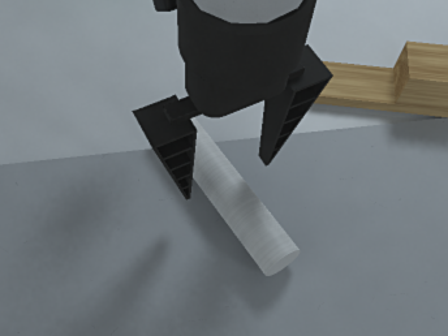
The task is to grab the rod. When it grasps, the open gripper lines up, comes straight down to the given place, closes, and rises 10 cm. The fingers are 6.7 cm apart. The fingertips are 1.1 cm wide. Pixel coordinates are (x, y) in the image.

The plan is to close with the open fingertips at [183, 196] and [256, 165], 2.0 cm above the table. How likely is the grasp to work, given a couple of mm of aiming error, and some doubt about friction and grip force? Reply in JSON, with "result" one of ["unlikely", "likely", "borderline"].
{"result": "borderline"}
